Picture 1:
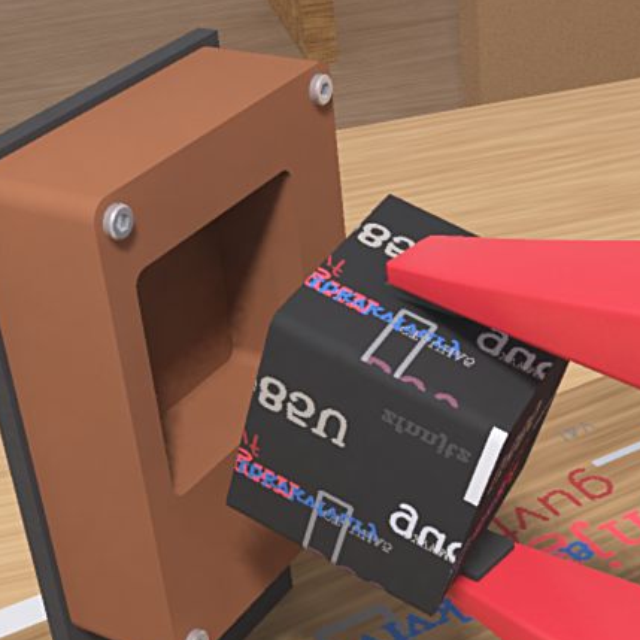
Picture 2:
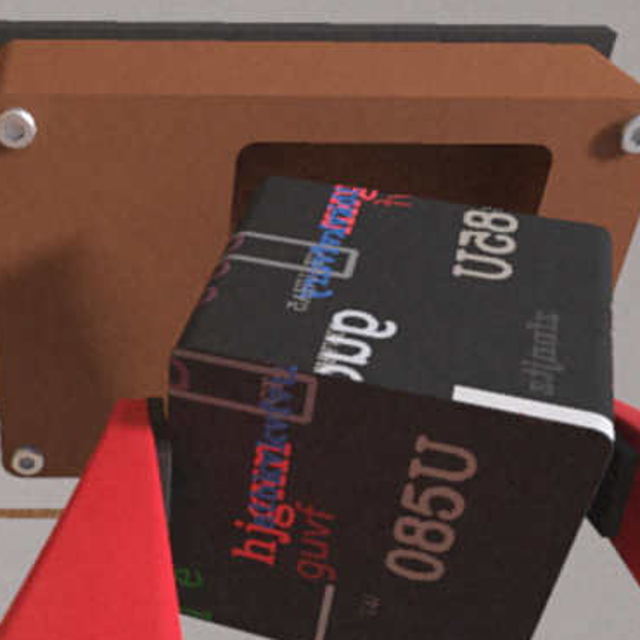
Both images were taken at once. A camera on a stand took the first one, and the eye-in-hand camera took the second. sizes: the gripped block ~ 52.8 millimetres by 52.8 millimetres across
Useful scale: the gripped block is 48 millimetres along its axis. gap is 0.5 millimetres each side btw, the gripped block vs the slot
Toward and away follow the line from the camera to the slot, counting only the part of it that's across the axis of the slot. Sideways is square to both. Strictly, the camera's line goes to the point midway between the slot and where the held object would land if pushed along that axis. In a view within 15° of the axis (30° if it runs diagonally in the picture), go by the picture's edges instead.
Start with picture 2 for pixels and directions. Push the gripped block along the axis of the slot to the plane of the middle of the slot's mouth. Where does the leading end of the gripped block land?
[372, 286]

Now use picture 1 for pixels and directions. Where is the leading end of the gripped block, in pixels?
[308, 348]

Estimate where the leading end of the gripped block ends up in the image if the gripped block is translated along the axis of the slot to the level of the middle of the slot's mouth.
[233, 329]

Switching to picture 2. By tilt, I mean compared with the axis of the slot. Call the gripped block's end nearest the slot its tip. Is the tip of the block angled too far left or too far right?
Too far right

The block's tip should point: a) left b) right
a

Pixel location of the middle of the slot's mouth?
[370, 286]

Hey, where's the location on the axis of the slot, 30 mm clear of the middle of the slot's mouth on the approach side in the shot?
[411, 375]

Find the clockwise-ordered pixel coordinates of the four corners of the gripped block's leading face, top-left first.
[257, 172], [617, 227], [521, 488], [232, 424]

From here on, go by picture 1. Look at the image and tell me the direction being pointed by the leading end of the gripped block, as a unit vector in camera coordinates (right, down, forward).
[-0.87, -0.44, 0.21]

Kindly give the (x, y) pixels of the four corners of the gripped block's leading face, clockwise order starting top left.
[393, 188], [338, 373], [223, 510], [271, 316]

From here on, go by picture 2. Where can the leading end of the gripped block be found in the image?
[397, 340]

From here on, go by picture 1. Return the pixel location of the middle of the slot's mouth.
[233, 331]

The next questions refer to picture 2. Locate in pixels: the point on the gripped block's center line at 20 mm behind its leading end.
[379, 413]

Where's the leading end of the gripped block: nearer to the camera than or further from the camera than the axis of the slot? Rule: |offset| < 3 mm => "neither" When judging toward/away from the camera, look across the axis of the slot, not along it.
neither

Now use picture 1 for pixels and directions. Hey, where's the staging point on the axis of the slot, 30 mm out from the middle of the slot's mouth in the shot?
[353, 361]

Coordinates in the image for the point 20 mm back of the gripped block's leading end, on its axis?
[394, 392]

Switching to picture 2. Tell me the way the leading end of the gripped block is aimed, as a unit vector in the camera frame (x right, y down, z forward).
[0.35, -0.63, 0.70]
